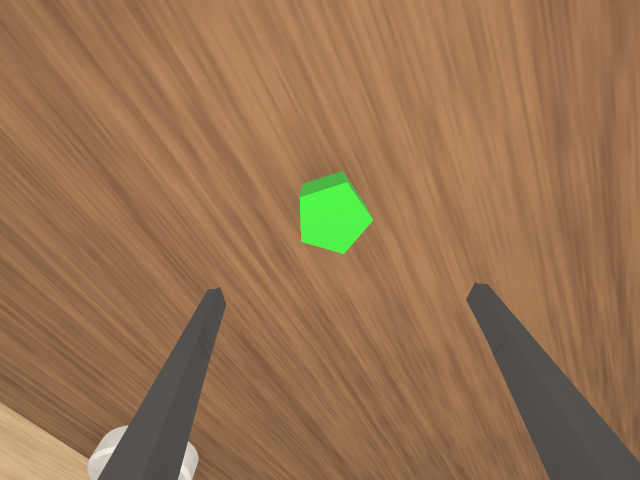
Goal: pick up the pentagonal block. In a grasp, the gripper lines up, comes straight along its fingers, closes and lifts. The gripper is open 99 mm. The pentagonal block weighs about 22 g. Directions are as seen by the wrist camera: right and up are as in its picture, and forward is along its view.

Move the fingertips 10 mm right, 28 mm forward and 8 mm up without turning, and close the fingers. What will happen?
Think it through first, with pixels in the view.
Open fingertips: [262, 268] and [460, 264]
Their height above the table: 35 mm
Way in: clear.
Between the pads: nothing. They close 9 mm short of it.
Answer: The fingers miss it, and close on air.

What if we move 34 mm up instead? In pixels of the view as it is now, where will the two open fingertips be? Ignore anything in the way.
[223, 211] and [470, 206]

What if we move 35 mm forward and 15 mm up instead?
[246, 253] and [434, 249]

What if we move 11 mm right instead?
[251, 295] and [498, 290]

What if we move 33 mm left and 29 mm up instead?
[140, 222] and [386, 217]

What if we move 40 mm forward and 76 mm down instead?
[248, 421] and [430, 418]

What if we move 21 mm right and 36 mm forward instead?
[286, 282] and [472, 278]
